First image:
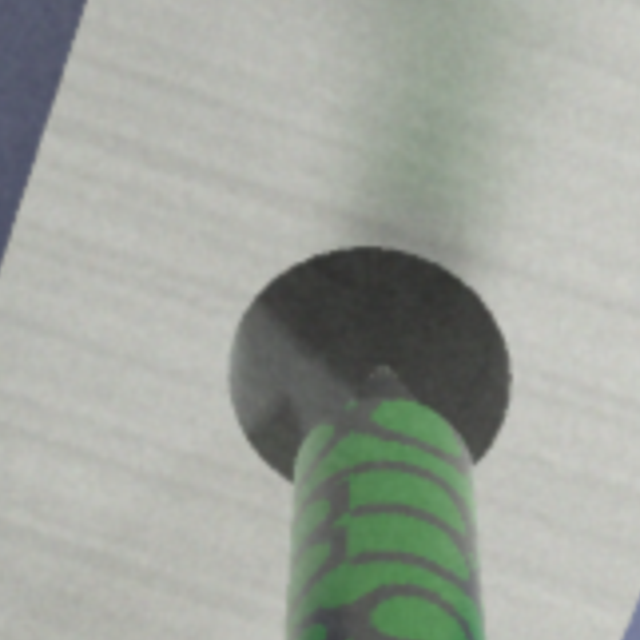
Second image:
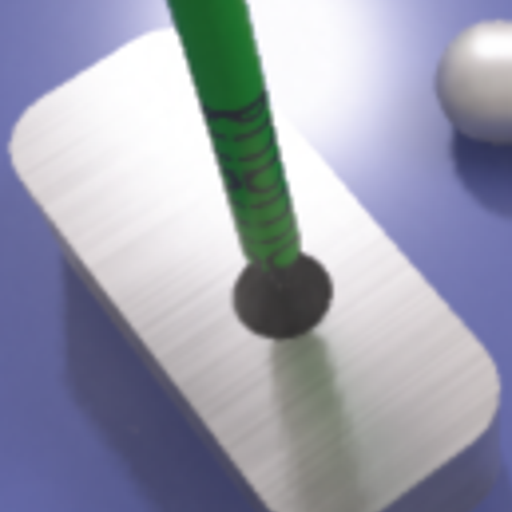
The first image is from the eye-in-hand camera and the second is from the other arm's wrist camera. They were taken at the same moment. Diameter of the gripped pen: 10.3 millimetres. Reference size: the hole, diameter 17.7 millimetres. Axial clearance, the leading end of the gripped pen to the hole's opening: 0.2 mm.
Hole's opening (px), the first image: (369,378)
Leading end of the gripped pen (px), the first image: (383,373)
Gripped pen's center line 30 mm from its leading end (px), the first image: (384,602)
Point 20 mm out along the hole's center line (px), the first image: (352,530)
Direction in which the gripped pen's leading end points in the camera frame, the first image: [0.02, -0.28, 0.96]
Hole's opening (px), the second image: (282,293)
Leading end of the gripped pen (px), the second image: (283,288)
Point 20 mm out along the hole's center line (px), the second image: (265,240)
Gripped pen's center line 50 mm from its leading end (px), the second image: (239,121)
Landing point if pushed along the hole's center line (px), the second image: (283,288)
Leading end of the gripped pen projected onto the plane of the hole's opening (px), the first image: (383,372)
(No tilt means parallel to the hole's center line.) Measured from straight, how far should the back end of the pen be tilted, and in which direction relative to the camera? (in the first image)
2°, away from the camera
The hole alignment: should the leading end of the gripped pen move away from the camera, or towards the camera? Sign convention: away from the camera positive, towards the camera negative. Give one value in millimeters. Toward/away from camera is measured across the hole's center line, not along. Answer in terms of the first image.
+0.5
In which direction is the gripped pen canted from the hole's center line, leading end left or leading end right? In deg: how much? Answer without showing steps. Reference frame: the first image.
Left, 2°
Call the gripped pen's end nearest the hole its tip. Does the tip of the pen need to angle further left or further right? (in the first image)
Further right
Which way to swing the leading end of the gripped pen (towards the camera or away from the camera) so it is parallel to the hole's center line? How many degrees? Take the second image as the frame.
Away, 3°
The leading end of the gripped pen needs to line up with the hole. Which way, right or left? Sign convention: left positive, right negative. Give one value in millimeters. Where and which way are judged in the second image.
+0.4
